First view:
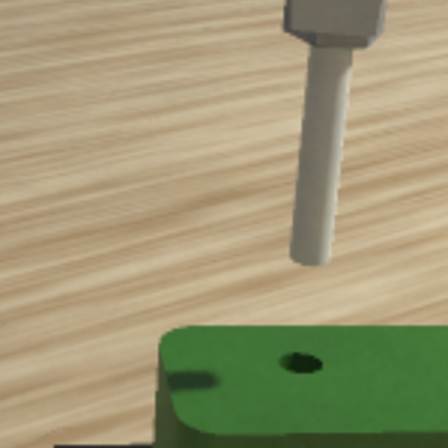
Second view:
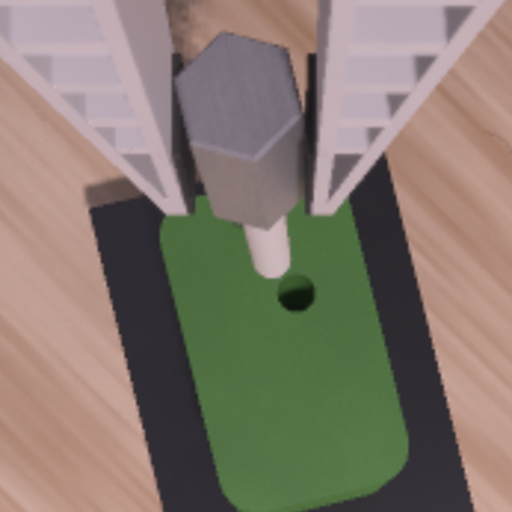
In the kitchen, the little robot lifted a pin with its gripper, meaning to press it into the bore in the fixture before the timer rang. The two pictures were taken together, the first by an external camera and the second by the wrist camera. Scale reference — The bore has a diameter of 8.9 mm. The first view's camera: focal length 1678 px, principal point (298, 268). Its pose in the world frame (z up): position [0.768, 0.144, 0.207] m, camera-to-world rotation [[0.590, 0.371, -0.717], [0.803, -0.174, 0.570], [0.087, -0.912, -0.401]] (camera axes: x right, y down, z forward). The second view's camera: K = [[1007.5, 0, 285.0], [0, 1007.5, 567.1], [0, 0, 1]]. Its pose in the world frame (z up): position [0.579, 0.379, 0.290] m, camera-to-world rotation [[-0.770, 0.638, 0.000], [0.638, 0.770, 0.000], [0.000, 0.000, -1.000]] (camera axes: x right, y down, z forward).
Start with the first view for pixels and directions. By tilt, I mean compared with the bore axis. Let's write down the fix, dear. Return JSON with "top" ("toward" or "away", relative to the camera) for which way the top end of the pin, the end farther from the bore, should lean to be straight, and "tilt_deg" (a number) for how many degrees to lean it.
{"top": "away", "tilt_deg": 2.7}
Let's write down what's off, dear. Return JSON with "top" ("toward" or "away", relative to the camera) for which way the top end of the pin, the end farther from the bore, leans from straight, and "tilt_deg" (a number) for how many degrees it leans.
{"top": "toward", "tilt_deg": 2.7}
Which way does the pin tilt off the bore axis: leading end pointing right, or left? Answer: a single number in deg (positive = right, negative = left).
-0.3
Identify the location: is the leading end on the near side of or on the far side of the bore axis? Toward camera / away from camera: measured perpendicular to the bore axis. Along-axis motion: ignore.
Near side
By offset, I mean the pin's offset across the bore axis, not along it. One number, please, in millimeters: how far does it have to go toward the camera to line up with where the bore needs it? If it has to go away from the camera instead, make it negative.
-5.4 mm
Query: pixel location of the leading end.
(309, 257)
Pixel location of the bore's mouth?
(300, 363)
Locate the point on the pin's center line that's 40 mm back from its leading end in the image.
(330, 57)
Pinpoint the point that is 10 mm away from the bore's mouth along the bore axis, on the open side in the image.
(305, 317)
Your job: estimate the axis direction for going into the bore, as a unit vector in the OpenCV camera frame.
[-0.09, 0.91, 0.40]
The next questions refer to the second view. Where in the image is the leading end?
(271, 259)
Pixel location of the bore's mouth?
(296, 293)
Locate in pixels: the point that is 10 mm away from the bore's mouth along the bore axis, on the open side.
(297, 281)
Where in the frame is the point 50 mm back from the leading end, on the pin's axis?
(252, 163)
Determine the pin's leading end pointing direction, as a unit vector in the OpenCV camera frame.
[0.05, -0.01, 1.00]
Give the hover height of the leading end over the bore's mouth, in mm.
25.3 mm
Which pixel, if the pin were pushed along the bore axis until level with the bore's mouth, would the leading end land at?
(273, 292)
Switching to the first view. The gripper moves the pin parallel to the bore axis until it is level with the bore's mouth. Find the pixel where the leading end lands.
(298, 375)
